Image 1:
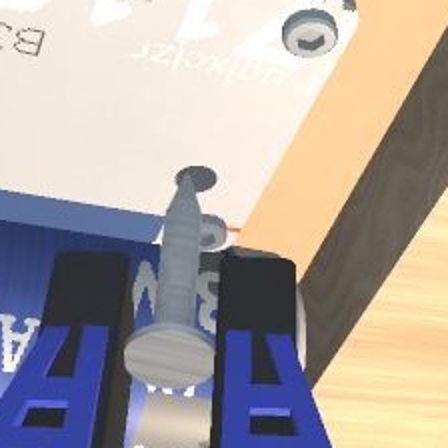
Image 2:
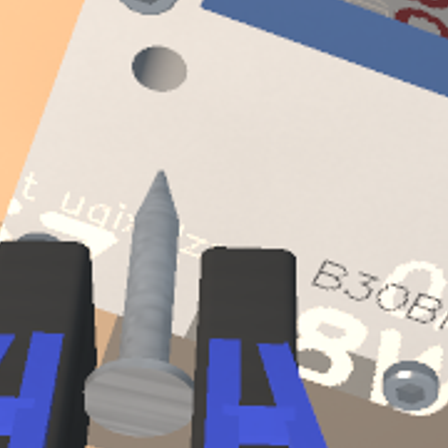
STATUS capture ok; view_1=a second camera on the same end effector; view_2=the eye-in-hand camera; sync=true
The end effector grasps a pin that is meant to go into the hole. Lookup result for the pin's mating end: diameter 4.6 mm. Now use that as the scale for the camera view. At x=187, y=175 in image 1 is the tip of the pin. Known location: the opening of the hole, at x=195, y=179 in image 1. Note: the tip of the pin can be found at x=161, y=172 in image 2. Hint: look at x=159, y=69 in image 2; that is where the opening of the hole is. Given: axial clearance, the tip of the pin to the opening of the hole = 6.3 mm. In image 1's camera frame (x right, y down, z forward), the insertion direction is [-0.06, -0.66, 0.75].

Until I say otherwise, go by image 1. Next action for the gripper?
Tilt the pin's back end 5 degrees right and 6 degrees away from the camera, pivoting on its leading end. Move the pin 1 mm right and 9 mm away from the camera. Then push it straight in.

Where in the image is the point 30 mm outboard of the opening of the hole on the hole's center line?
x=202, y=380

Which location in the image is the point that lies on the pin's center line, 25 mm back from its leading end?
x=172, y=339

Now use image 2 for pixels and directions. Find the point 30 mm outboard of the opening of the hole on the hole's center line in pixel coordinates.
x=105, y=272

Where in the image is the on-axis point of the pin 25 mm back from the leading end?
x=142, y=376

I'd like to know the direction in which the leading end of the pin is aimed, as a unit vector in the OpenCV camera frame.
[0.02, -0.58, 0.81]

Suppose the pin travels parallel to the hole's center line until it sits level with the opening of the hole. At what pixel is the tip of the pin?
x=170, y=134

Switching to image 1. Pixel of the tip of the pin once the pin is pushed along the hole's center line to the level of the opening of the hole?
x=186, y=138
